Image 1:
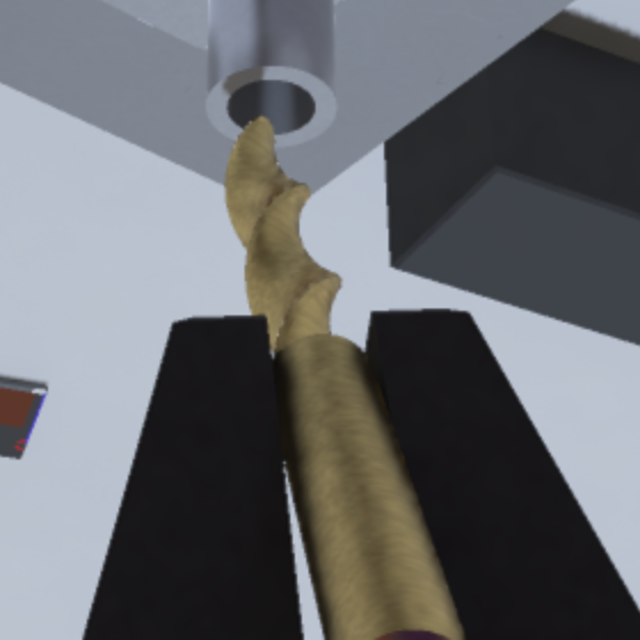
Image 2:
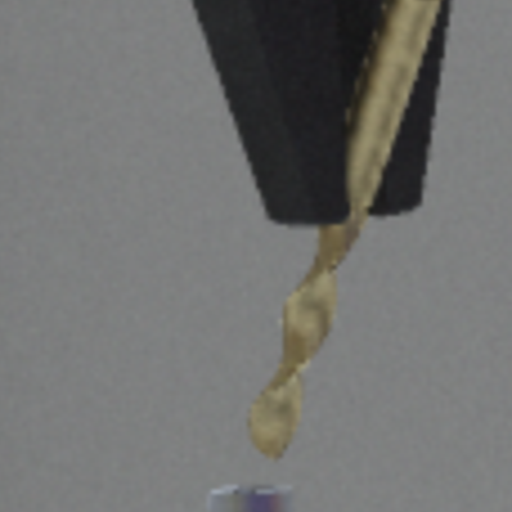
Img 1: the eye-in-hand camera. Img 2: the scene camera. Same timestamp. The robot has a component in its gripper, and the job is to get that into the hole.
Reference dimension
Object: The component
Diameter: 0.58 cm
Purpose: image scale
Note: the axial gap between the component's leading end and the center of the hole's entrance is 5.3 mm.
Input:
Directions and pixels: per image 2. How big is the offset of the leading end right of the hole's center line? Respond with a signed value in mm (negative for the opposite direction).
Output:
1.7
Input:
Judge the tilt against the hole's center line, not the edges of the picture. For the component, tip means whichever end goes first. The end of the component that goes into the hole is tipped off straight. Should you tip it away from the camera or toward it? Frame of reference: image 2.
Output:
toward
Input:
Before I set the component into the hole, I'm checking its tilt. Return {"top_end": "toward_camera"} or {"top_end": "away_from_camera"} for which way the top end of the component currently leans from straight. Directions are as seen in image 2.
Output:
{"top_end": "toward_camera"}
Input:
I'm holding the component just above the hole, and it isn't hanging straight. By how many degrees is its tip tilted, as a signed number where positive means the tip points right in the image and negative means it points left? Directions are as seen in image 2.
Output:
-16.8°
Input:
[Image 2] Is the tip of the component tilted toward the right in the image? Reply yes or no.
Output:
no
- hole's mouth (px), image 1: (271, 107)
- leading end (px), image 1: (256, 153)
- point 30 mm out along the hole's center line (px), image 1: (272, 471)
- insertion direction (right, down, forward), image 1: [0.07, -0.76, 0.64]
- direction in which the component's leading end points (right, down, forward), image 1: [0.00, -0.30, 0.95]
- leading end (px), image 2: (264, 445)
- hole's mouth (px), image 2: (251, 490)
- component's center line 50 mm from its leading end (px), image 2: (384, 85)
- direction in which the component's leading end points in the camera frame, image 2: [-0.39, 0.80, 0.46]
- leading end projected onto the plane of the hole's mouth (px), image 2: (265, 490)
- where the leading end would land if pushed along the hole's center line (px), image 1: (256, 96)
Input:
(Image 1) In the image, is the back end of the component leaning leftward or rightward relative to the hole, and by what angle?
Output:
Rightward, 5.9°
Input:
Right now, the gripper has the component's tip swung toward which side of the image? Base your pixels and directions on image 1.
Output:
Left
